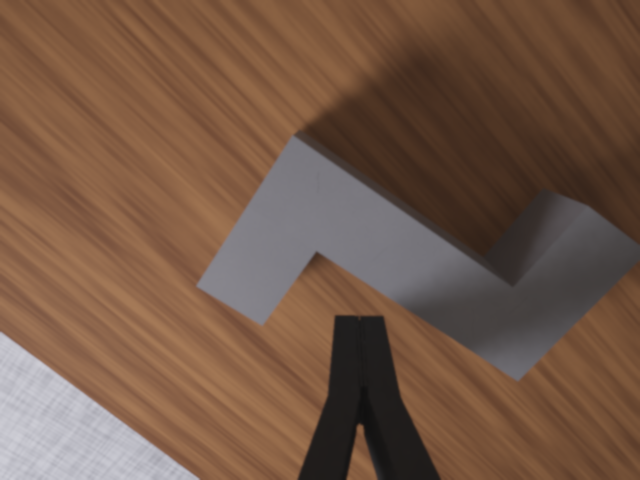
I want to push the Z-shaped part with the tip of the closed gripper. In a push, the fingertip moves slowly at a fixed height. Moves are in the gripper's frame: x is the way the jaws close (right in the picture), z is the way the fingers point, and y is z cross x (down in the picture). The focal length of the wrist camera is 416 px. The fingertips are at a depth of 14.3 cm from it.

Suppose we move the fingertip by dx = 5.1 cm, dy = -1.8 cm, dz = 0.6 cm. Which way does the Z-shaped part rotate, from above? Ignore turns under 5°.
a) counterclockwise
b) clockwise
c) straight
a

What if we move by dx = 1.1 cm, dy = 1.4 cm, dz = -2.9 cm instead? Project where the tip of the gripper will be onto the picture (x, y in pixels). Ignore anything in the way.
(395, 440)

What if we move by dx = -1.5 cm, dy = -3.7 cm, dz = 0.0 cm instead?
(311, 252)

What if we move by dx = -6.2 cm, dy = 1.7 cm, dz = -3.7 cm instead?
(156, 465)

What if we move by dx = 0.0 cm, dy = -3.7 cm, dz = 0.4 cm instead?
(363, 246)

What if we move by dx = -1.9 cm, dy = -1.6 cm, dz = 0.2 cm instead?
(301, 299)

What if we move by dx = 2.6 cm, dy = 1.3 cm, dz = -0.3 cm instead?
(430, 367)
